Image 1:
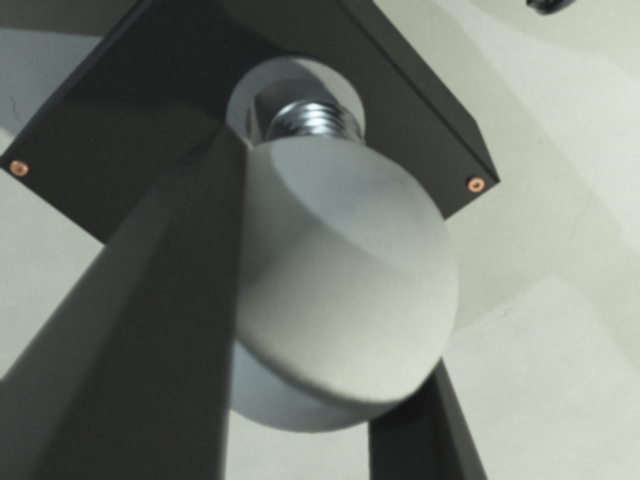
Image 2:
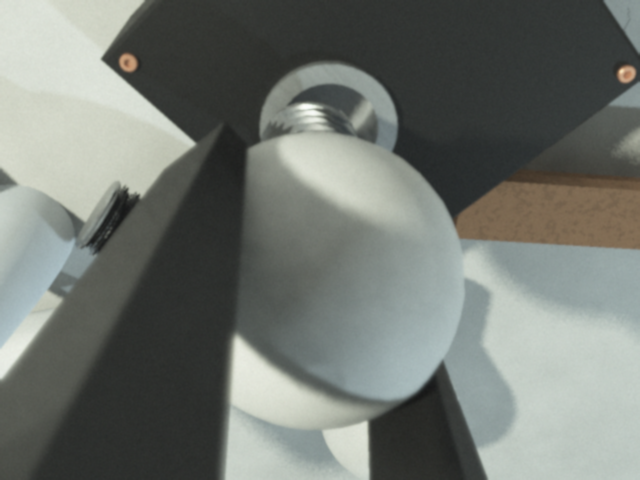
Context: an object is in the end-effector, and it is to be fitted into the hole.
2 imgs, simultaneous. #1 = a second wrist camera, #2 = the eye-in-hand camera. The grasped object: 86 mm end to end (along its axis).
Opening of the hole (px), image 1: (295, 126)
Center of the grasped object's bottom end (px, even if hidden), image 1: (315, 141)
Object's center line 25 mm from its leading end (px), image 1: (313, 191)
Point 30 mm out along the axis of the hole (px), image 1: (290, 182)
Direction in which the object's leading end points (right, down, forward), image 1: [0.01, -0.58, 0.82]
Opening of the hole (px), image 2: (328, 131)
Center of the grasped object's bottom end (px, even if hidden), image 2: (309, 145)
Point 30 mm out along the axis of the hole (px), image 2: (334, 184)
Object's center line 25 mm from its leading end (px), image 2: (312, 192)
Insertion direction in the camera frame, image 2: [-0.03, -0.55, 0.84]
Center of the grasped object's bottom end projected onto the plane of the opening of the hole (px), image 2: (309, 131)
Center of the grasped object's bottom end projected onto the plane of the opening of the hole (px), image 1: (315, 126)

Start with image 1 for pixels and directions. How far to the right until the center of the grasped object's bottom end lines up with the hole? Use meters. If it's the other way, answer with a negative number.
-0.0054

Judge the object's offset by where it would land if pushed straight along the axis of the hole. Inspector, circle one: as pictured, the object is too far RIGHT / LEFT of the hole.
Right
